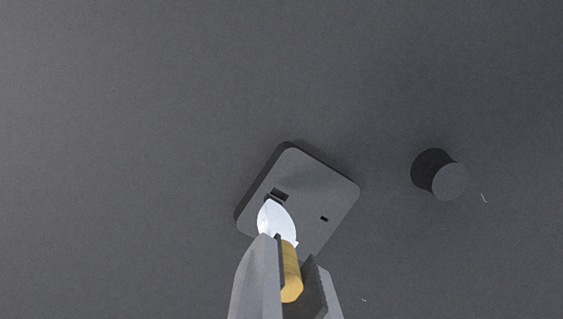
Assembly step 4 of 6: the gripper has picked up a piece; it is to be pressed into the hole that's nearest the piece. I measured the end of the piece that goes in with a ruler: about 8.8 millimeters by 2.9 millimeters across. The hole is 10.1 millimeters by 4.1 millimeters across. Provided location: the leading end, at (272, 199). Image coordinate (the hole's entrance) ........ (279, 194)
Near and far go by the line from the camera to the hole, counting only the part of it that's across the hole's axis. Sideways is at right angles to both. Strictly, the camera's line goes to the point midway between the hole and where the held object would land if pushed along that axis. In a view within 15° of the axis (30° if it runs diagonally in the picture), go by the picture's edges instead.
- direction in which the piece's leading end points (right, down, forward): [-0.07, -0.31, 0.95]
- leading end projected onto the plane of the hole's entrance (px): (266, 187)
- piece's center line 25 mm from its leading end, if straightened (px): (286, 224)
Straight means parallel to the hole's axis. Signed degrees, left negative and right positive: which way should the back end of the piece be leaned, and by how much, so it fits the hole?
+8°
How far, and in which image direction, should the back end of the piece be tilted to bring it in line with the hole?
8° to the right
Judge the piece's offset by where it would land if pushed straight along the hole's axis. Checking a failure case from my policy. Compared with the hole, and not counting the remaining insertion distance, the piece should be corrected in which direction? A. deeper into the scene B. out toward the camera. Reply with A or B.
A
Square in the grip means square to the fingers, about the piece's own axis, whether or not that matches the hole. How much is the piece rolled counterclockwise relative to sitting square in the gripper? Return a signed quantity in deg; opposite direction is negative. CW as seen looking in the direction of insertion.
0
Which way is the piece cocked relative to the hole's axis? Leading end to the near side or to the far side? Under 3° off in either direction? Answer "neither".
far side
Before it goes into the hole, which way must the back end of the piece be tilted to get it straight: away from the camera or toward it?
The back end must be tilted 7° away from the camera.
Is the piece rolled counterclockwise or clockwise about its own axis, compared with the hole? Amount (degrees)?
0°
